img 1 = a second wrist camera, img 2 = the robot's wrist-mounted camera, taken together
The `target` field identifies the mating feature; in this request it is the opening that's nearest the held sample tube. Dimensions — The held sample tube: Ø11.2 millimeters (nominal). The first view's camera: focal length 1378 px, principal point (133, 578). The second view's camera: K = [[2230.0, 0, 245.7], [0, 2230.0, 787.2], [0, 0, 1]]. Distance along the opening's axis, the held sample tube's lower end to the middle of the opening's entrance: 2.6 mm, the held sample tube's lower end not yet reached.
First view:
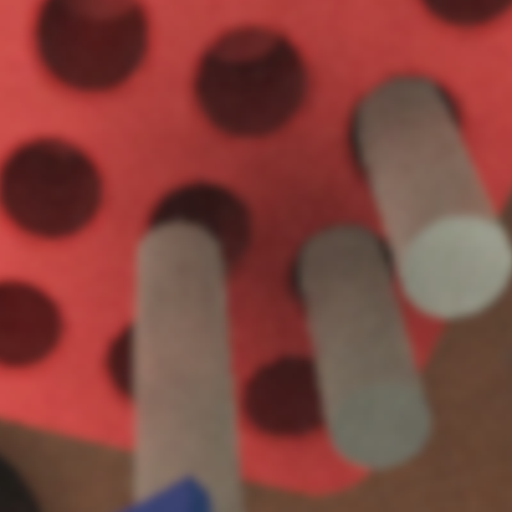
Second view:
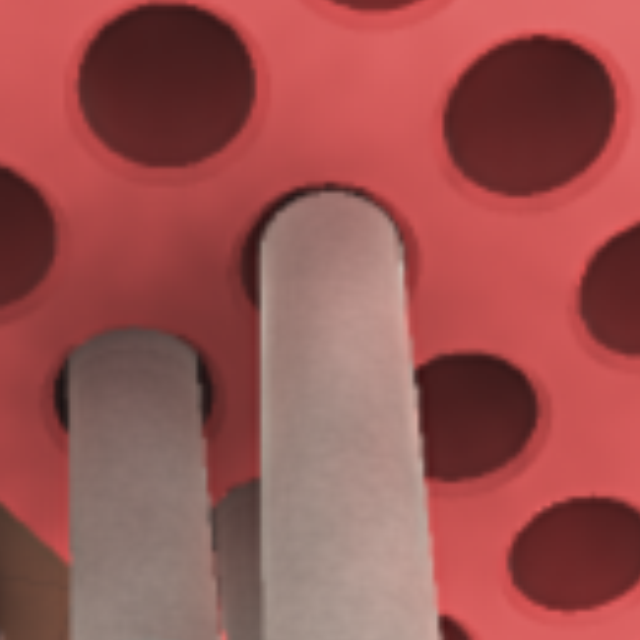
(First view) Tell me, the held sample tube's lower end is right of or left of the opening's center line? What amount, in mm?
Left, 3.0 mm
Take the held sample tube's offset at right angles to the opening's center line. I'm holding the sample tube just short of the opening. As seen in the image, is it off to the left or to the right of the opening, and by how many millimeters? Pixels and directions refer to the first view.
To the left, 3.0 mm
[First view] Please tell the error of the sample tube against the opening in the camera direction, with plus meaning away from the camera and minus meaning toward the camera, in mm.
+1.7 mm
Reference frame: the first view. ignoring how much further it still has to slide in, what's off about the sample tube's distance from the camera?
it's too far
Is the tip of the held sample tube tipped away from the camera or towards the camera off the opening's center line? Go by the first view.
Towards
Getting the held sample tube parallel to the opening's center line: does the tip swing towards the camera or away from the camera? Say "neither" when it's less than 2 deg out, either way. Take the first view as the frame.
Away
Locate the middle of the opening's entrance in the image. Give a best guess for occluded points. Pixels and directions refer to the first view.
(199, 236)
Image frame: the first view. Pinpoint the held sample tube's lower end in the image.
(177, 258)
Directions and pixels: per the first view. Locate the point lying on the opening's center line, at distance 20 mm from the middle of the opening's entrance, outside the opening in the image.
(204, 309)
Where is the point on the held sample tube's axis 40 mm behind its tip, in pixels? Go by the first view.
(186, 448)
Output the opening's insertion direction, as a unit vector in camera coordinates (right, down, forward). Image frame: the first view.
[0.01, -0.63, 0.78]
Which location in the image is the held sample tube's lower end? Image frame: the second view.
(329, 250)
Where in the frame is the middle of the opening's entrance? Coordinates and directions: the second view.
(324, 270)
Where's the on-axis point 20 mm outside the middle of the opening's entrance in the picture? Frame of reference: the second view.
(348, 415)
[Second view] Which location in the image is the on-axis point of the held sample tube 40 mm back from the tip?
(346, 556)
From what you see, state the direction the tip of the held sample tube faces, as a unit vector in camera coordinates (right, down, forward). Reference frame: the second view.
[0.00, -0.68, 0.73]
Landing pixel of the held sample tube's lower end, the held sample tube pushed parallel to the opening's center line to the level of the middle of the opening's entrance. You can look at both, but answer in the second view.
(326, 233)
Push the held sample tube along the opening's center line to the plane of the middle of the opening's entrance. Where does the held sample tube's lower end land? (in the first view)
(177, 249)
